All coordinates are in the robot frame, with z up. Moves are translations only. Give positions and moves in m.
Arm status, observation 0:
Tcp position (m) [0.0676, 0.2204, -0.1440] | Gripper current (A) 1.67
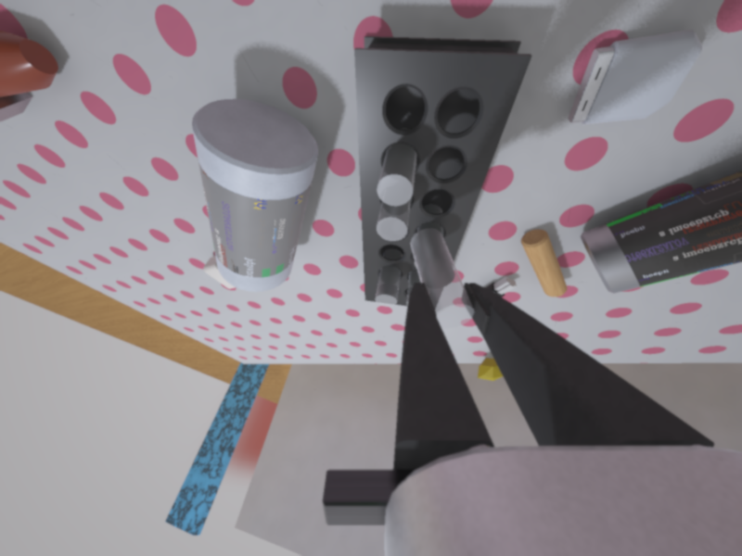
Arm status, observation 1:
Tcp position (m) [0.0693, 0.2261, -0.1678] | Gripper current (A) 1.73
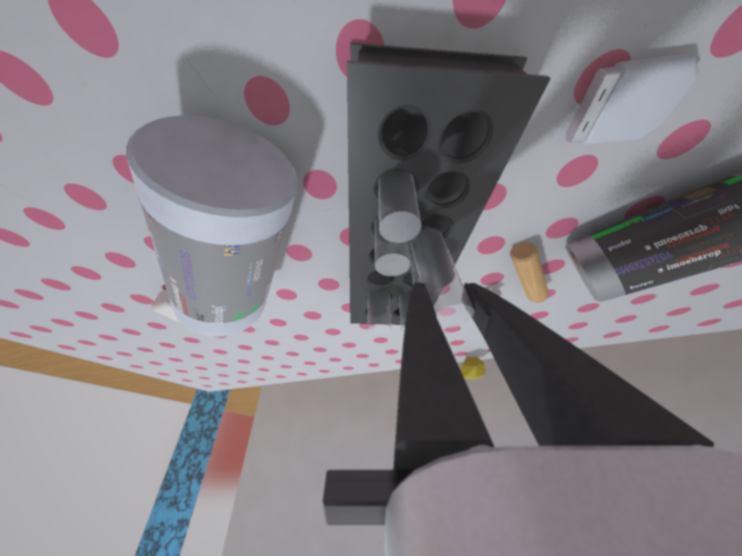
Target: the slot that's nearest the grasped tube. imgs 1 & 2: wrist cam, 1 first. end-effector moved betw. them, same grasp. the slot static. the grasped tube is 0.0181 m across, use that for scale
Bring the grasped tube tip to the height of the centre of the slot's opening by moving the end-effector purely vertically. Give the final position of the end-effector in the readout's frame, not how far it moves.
[0.0693, 0.2261, -0.1767]

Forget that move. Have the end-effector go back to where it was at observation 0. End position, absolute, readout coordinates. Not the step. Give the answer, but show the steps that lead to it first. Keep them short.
Now at [0.0693, 0.2261, -0.1678]
Move by [-0.0017, -0.0057, 0.0238]
x: 0.0693 - 0.0017 = 0.0676
y: 0.2261 - 0.0057 = 0.2204
z: -0.1678 + 0.0238 = -0.1440
Final answer: [0.0676, 0.2204, -0.1440]
